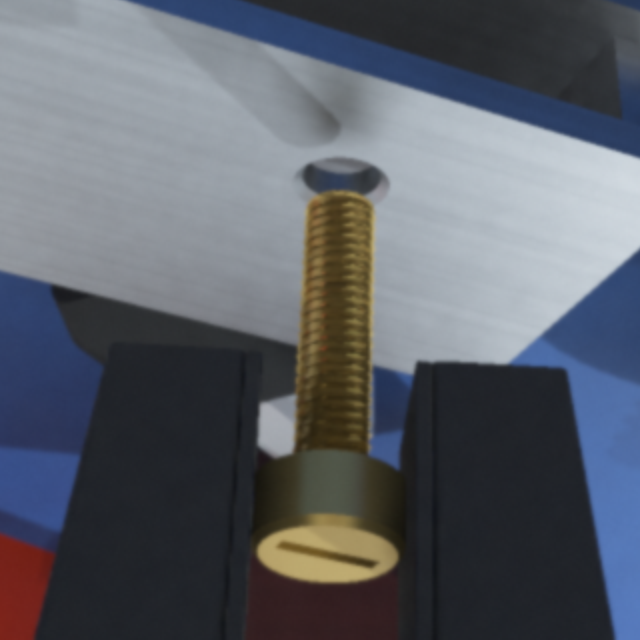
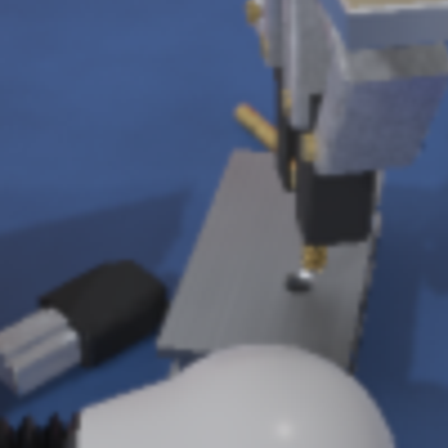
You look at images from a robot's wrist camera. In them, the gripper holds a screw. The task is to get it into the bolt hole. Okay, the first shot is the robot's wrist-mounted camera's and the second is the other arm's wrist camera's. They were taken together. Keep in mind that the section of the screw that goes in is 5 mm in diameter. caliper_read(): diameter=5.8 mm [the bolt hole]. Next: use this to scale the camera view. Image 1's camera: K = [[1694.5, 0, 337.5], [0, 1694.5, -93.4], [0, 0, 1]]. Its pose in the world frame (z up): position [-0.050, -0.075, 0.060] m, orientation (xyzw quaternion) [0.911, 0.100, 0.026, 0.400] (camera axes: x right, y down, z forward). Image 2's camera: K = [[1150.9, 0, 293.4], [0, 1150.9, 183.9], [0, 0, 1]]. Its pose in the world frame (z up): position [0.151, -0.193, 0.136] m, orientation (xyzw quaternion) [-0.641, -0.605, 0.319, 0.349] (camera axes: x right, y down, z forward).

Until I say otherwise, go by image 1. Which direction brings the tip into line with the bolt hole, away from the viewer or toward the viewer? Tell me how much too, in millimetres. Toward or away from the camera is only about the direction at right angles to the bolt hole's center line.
3.0 mm away
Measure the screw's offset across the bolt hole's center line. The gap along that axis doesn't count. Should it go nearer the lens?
No
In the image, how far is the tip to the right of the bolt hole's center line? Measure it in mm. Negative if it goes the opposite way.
0.0
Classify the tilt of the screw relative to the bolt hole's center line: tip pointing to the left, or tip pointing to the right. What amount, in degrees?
0 degrees
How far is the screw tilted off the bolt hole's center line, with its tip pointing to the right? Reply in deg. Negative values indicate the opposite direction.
0
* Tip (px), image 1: x=340, y=207
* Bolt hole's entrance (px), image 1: x=341, y=185
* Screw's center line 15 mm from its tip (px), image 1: x=333, y=407
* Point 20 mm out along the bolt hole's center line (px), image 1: x=331, y=445
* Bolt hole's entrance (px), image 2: x=299, y=282
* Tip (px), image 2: x=313, y=265
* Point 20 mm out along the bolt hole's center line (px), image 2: x=300, y=200
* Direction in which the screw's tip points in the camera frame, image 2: [-0.01, 0.83, 0.55]
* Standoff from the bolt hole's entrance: 3.9 mm
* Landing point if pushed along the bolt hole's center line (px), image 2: x=313, y=280
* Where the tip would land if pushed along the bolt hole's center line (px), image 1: x=342, y=161
